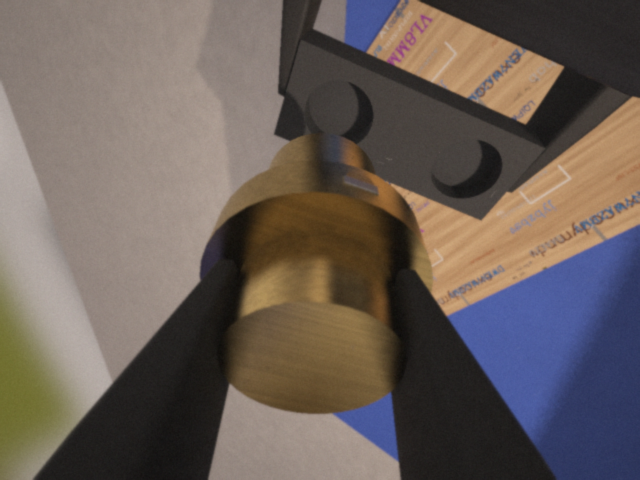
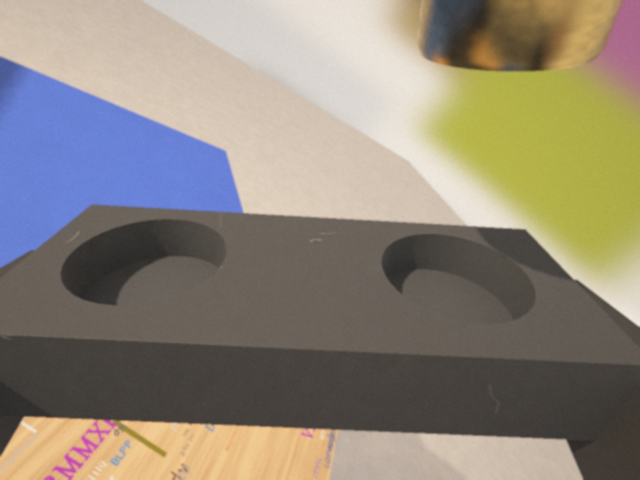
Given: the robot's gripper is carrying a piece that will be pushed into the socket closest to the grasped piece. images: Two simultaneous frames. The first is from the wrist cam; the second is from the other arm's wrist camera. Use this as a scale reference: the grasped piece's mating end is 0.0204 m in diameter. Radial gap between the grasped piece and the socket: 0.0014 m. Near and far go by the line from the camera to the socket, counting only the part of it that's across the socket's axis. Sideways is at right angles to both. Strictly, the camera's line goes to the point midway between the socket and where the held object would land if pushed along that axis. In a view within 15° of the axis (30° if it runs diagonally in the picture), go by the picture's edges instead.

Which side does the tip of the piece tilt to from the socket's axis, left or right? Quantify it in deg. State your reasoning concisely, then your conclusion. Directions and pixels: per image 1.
Tip at (322, 171)
50 mm back along its center line: (314, 307)
If it were straight, that would be at (273, 315)
The difference has a component of 35.3 px right
At about 5.76 px/mm, that's 35.3 / 5.76 = 6.1 mm
Its rear end leans asin(6.1 / 50) = 7° that way, so its tip points left
Final answer: Left, 7°
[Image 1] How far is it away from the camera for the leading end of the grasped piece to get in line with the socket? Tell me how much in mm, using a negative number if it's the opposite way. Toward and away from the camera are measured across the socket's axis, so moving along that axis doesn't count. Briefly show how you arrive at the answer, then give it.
Image 1: tip at (322, 171), socket at (338, 116)
Image 2: tip at (502, 51), socket at (454, 271)
Let g be the gap along the axis, d the offset away from image 1's camera, and s the offset to the right in image 1
s ≈ 0.9 mm
In image 1 it looks 15.2 mm out along the axis: 0.4 g + 0.92 d - 0.01 s = 15.2
In image 2 it looks 27.3 mm out along the axis: 0.85 g + 0.47 d - 0.26 s = 27.3
Solving: g = 30.6 mm, d = 3.2 mm
Final answer: -3.2
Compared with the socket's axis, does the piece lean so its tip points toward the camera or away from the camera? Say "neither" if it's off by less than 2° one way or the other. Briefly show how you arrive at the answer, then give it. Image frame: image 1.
If it were straight, the piece would be seen about 32° from end-on
It's seen about 27° from end-on
Its rear end leans 32 - 27 = 5° toward the camera, so its tip points away from the camera
Final answer: Away
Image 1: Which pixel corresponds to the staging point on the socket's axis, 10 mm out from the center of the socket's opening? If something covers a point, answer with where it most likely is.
(334, 128)
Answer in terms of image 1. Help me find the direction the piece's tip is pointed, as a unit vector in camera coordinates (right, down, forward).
[0.03, -0.61, 0.79]
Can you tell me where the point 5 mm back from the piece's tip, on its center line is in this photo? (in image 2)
(513, 2)
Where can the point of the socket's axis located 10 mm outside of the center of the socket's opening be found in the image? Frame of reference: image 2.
(472, 215)
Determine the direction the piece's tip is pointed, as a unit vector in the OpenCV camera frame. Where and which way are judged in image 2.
[0.06, 0.79, 0.61]
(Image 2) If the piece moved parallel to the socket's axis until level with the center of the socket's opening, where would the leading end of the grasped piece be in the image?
(442, 259)
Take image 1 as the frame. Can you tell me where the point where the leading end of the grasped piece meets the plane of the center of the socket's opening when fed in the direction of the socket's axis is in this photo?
(337, 125)
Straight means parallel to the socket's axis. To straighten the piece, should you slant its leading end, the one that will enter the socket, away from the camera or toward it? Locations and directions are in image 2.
toward
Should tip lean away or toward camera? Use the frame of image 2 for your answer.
toward
